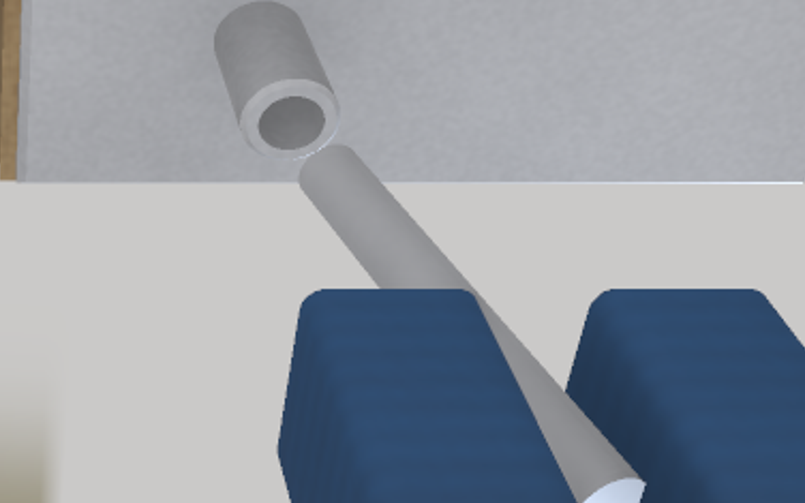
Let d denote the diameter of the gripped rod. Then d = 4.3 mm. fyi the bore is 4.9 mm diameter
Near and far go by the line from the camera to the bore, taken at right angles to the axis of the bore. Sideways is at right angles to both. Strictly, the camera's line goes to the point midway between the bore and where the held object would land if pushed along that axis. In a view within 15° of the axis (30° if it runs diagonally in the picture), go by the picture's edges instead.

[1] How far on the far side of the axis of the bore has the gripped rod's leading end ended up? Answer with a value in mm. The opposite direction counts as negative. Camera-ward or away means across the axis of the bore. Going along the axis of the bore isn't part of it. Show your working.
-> Leading end at [327, 170], bore at [291, 123]
Gap along the axis ≈ 8.7 mm
Pushed straight in, it lands at [296, 93]
Its miss has a component of 27.2 px to the near side
Scale that way ≈ 11.03 px/mm
Offset = 27.2 / 11.03 = 2.5 mm
Answer: -2.5

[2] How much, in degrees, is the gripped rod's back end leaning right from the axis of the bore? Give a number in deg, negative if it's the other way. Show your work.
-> Leading end at [327, 170]
20 mm back along its center line: [521, 403]
If it were straight, that would be at [427, 416]
The difference has a component of 93.7 px right
At about 19.42 px/mm, that's 93.7 / 19.42 = 4.8 mm
Its back end leans asin(4.8 / 20) = 14° that way, so its leading end points left
Answer: 14
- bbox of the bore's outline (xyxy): [258, 96, 325, 149]
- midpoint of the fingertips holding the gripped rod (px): [510, 374]
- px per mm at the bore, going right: 13.9
